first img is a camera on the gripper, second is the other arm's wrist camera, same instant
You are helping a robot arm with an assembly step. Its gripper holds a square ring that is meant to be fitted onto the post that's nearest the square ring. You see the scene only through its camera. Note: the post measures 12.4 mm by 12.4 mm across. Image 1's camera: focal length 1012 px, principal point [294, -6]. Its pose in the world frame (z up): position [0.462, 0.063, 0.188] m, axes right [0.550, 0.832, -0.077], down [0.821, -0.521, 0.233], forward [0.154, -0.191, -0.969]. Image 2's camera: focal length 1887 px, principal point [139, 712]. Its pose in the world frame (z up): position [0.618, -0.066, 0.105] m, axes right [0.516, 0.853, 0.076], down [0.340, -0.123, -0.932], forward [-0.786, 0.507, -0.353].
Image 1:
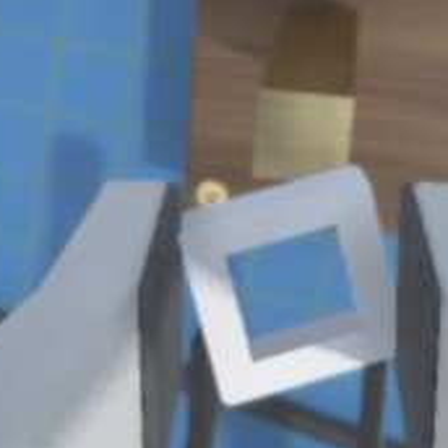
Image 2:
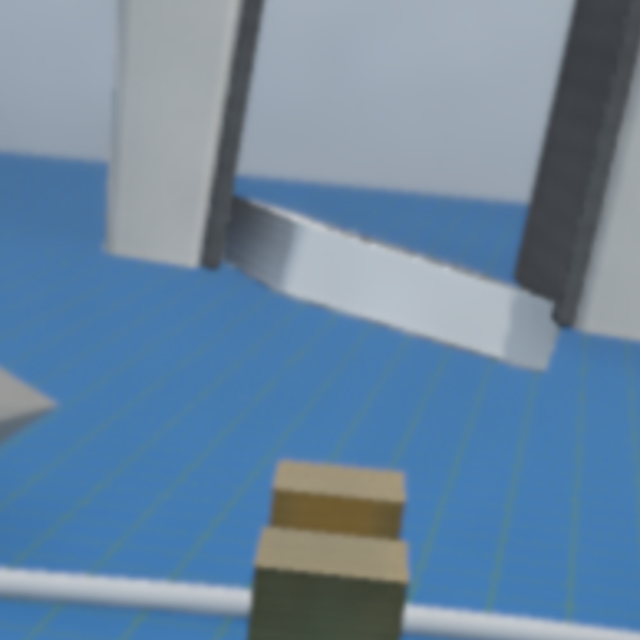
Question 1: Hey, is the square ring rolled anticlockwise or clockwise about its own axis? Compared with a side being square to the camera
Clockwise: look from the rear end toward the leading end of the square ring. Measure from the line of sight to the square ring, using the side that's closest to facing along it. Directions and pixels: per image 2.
anticlockwise

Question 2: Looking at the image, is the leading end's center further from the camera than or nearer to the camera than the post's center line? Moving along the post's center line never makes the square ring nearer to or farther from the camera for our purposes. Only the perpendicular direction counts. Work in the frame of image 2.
nearer

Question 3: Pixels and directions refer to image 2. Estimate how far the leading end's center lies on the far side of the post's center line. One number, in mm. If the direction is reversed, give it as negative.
-8.0

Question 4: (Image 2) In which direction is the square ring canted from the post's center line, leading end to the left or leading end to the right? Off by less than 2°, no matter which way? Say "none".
left

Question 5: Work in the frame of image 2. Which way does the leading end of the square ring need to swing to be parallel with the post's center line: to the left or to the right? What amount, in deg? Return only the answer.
right, 12°

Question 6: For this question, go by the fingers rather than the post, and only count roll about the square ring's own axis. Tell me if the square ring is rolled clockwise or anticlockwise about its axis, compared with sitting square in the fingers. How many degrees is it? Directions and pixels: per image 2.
anticlockwise, 14°

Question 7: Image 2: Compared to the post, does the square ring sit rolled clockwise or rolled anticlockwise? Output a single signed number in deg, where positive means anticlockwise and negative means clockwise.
18

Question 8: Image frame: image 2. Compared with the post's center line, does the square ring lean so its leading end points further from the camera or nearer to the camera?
nearer

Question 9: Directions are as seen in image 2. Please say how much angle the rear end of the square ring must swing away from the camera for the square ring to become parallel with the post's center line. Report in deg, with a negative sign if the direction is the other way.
-5
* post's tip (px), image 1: [302, 138]
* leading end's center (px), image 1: [289, 273]
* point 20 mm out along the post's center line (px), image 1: [290, 203]
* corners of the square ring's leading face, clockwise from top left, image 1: [174, 213], [358, 162], [397, 330], [221, 382]
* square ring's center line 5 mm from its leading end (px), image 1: [295, 293]
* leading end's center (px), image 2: [370, 313]
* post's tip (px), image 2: [333, 553]
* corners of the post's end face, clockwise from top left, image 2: [263, 526], [407, 542], [408, 582], [254, 565]
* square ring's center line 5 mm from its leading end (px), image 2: [392, 247]
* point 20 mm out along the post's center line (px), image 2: [361, 311]
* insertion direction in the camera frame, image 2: [-0.08, 0.93, 0.35]
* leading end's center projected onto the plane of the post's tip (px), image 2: [338, 581]
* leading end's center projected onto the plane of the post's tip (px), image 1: [302, 194]

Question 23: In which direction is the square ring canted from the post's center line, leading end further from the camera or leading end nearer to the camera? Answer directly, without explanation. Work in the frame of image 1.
further

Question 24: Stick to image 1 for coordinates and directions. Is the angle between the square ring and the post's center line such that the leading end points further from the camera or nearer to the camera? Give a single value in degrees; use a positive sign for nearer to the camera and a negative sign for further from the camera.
-6
